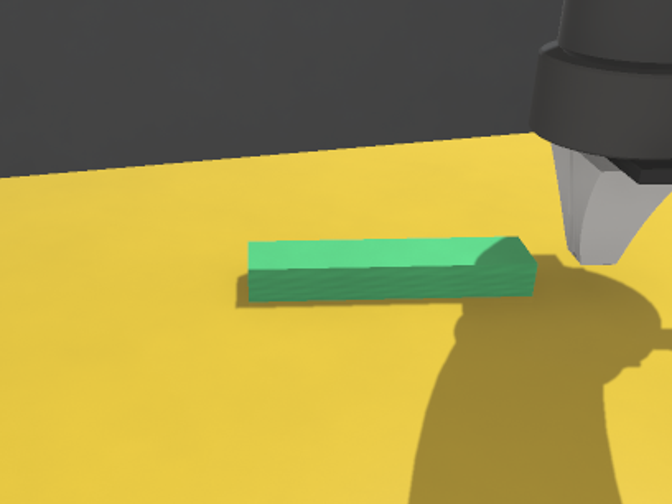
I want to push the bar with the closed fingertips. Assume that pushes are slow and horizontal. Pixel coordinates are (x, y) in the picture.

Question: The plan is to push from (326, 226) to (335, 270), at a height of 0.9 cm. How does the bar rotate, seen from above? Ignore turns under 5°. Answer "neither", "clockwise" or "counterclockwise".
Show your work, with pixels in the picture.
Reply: In the picture, it goes mostly down.
The center of mass is at (387, 268).
The push's line passes left of the center of mass.
Pushing down, left of the center of mass, turns it counterclockwise.
Answer: counterclockwise
